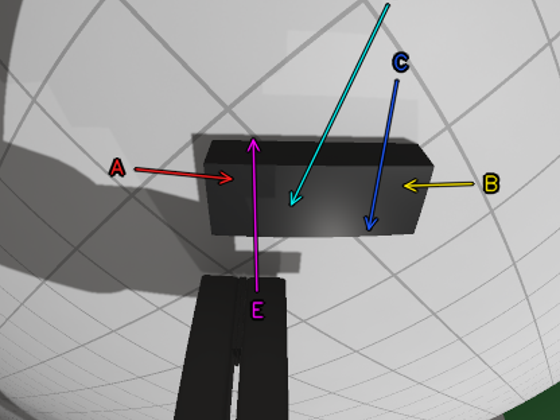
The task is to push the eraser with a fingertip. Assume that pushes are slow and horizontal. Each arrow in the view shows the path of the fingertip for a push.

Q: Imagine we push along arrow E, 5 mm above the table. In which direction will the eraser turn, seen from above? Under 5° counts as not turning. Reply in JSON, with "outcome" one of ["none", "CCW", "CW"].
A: {"outcome": "CW"}
